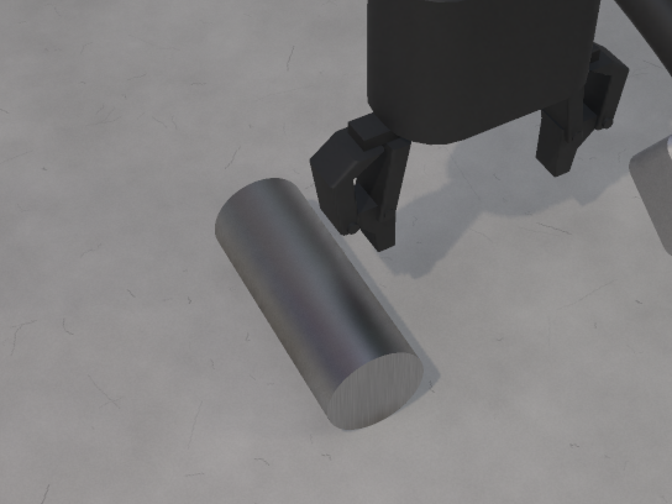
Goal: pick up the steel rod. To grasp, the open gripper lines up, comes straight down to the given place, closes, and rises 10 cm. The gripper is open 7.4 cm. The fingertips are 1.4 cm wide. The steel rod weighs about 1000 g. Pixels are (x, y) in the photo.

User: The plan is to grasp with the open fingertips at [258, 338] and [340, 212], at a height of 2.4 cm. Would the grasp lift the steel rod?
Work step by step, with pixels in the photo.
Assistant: Way in: clear.
The fingers overlap it by 1.6 cm from their tips.
They meet a corner or a slope.
That's too steep for friction to hold.
Answer: No
